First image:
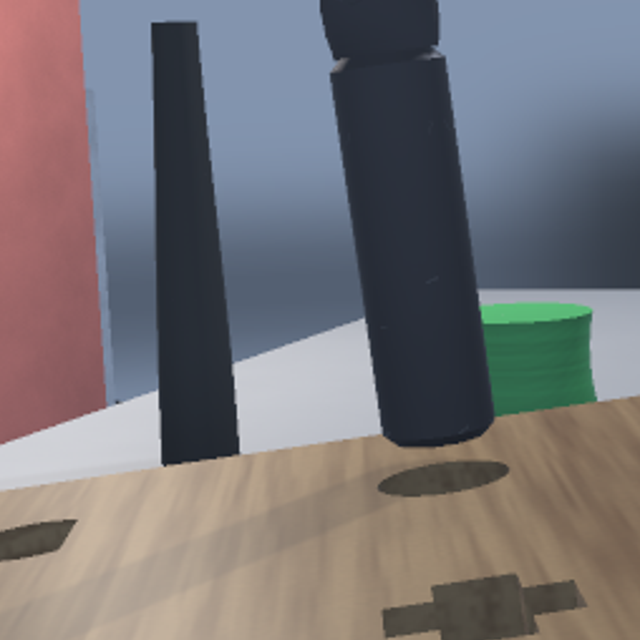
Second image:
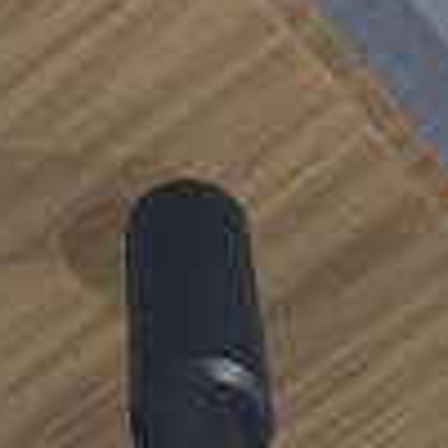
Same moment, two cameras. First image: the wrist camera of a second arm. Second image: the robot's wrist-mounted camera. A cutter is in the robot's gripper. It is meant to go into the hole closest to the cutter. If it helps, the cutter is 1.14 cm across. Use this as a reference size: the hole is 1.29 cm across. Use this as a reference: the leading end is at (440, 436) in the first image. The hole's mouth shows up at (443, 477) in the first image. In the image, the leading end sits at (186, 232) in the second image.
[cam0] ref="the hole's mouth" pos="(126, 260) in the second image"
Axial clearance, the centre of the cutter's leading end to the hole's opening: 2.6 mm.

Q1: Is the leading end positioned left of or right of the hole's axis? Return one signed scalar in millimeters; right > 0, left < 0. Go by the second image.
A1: 6
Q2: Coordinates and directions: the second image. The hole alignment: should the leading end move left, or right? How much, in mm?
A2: 6 mm left
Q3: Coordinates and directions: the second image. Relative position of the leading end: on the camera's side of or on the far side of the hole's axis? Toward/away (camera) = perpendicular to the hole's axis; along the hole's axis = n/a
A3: camera's side
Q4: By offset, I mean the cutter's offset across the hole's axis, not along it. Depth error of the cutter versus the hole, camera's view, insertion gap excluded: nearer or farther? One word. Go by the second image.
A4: nearer
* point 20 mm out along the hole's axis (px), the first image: (414, 273)
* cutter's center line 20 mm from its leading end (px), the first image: (412, 240)
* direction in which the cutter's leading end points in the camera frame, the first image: [0.14, 0.98, 0.12]
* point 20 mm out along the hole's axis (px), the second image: (128, 355)
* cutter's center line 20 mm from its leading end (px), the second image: (194, 327)
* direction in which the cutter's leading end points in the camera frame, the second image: [-0.05, -0.45, 0.89]
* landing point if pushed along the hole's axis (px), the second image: (185, 221)
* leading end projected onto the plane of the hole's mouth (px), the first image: (443, 461)
